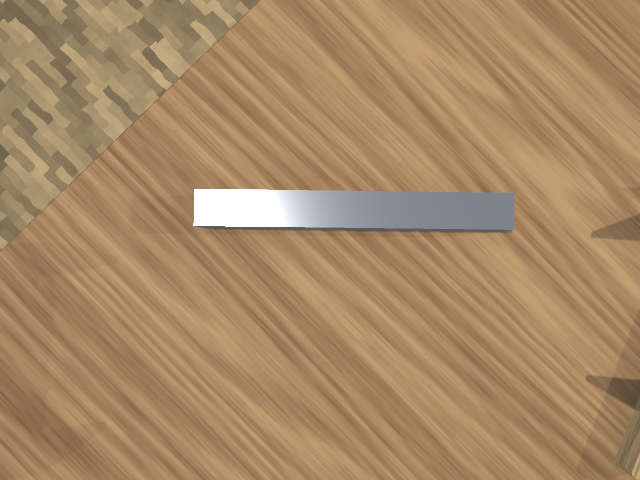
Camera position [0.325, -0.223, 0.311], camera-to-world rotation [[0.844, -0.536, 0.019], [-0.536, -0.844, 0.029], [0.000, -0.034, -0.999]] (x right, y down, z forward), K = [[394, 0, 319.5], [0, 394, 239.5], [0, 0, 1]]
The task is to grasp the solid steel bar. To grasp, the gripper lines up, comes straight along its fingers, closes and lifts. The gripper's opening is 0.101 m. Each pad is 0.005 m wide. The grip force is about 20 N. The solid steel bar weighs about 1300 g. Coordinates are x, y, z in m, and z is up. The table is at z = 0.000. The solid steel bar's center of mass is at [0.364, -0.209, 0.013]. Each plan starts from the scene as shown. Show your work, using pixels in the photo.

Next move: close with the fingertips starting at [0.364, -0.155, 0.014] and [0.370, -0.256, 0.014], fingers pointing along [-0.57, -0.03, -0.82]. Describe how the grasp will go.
Open fingertips: [315, 151] and [393, 259]
Their height above the table: 0.014 m
Way in: clear.
The fingers overlap it by 0.018 m from their tips.
They meet a corner or a slope.
That's too steep for friction to hold.
Answer: It slips out of the fingers as they lift.

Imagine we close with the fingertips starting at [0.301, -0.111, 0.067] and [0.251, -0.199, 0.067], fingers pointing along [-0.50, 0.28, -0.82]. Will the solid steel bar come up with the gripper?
Open fingertips: [190, 123] and [196, 285]
Their height above the table: 0.067 m
Way in: clear.
Between the pads: nothing. They close 0.068 m to the side of it.
Answer: No

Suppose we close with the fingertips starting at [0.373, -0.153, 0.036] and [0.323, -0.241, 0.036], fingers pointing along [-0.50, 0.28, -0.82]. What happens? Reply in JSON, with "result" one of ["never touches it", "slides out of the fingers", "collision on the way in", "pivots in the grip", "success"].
Open fingertips: [324, 133] and [331, 277]
Their height above the table: 0.036 m
Way in: clear.
Between the pads: nothing. They close 0.010 m short of it.
Answer: {"result": "never touches it"}

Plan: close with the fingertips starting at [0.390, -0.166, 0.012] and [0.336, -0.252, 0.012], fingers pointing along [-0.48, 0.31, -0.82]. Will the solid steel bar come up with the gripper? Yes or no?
Open fingertips: [352, 145] and [352, 278]
Their height above the table: 0.012 m
Way in: clear.
The fingers overlap it by 0.019 m from their tips.
Width at the pads: 0.026 m
Once gripped, the pads press on it head-on.
Weight: about 1300 g
Center of mass: [352, 211]
The pads can hold that.
Answer: Yes

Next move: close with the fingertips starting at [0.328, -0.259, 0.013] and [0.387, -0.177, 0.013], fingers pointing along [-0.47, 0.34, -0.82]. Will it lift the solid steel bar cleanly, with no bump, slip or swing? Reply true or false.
Open fingertips: [348, 292] and [355, 159]
Their height above the table: 0.013 m
Way in: clear.
The fingers overlap it by 0.018 m from their tips.
Width at the pads: 0.026 m
Once gripped, the pads press on it head-on.
Weight: about 1300 g
Center of mass: [352, 211]
The pads can hold that.
Answer: true
